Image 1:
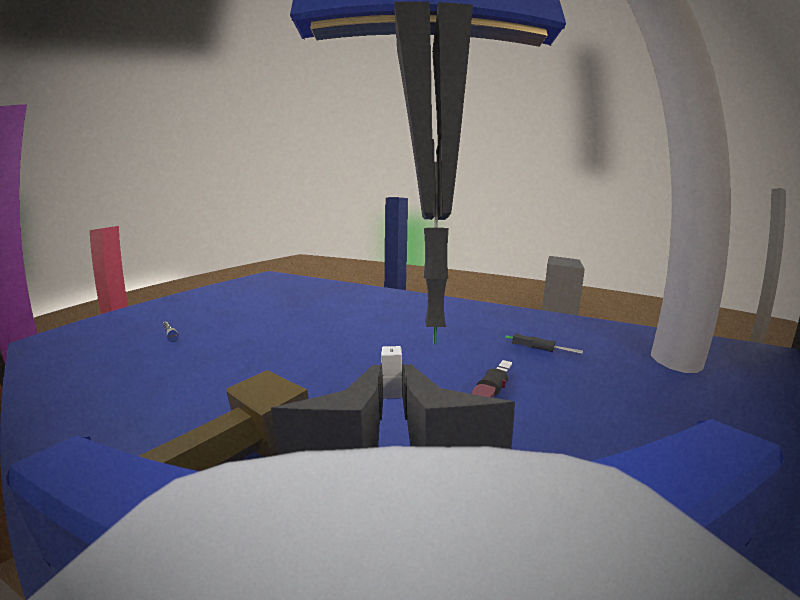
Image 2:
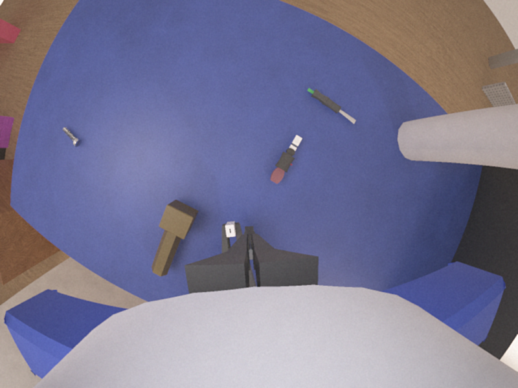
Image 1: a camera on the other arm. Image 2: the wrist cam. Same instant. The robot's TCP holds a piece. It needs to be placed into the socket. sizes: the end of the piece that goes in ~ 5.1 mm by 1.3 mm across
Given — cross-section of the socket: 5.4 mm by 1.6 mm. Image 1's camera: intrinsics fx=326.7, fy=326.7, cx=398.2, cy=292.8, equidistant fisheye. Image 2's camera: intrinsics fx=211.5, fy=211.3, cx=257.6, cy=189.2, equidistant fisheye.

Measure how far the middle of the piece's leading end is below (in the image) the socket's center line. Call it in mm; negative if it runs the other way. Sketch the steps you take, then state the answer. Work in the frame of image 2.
Leading end at [249, 230], socket at [230, 230]
Gap along the axis ≈ 3.1 mm
Pushed straight in, it lands at [249, 229]
Its miss has a component of 1.6 px up in the image
Scale that way ≈ 0.89 px/mm
Offset = 1.6 / 0.89 = 1.8 mm
=> -1.8
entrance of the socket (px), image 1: [391, 350]
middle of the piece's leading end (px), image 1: [434, 343]
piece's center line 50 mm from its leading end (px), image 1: [436, 238]
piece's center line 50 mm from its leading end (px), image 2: [250, 241]
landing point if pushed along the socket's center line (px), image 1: [434, 349]
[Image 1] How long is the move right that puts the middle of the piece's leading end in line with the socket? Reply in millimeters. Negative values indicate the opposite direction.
-20.9
